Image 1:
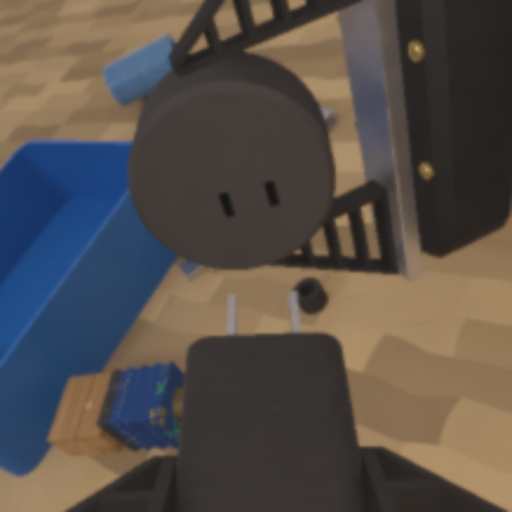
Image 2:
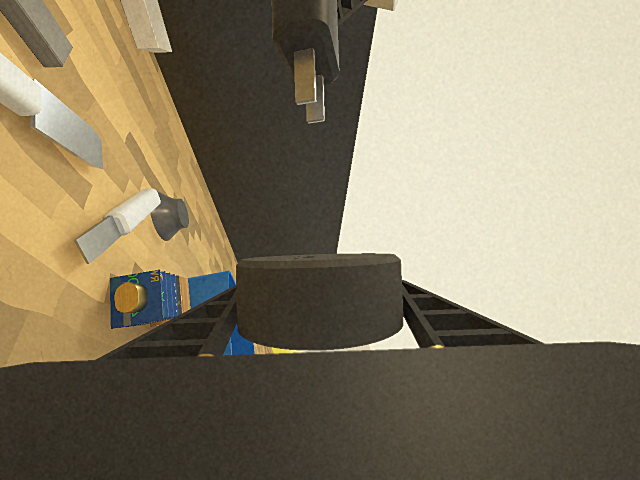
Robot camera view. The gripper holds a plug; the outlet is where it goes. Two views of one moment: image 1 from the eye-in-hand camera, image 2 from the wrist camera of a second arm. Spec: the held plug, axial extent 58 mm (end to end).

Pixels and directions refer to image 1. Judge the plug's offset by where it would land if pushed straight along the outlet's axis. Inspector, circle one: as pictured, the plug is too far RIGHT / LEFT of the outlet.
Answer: Right
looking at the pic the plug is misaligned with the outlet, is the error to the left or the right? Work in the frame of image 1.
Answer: to the right
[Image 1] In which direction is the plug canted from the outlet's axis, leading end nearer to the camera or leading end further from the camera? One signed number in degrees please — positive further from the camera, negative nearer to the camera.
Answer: 0
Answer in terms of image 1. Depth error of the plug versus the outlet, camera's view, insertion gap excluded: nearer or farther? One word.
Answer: nearer
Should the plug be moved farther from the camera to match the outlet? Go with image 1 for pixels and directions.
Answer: Yes
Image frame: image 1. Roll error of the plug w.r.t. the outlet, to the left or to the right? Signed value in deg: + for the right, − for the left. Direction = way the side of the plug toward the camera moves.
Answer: 13
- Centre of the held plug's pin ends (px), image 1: (262, 303)
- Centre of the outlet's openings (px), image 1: (249, 199)
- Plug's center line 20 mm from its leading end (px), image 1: (265, 372)
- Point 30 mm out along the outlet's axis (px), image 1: (250, 266)
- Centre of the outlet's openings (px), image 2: (307, 257)
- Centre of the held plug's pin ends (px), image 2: (311, 113)
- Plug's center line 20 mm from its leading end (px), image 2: (309, 54)
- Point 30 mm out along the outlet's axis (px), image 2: (304, 169)
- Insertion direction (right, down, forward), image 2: [0.03, 1.00, -0.03]
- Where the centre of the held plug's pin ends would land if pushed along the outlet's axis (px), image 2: (315, 257)
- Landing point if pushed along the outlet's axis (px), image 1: (258, 186)
